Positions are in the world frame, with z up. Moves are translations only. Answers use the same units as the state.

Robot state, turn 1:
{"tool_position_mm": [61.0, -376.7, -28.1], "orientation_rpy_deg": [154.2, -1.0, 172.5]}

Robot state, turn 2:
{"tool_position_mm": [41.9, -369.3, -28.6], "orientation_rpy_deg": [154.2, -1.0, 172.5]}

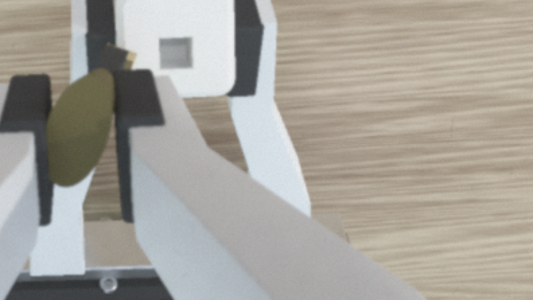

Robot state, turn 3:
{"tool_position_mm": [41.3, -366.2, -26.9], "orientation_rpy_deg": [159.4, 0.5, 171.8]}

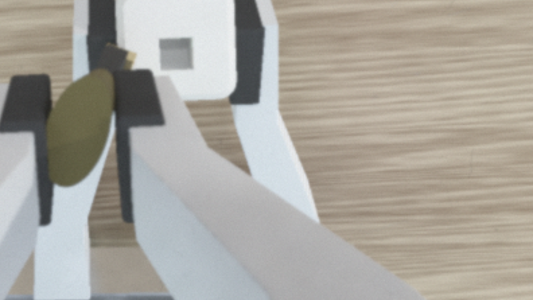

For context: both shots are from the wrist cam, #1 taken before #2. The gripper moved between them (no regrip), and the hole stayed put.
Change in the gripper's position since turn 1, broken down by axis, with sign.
[-19.7, 10.5, 1.2]

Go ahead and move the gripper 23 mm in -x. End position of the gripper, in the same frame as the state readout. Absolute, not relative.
[18.3, -366.2, -26.9]
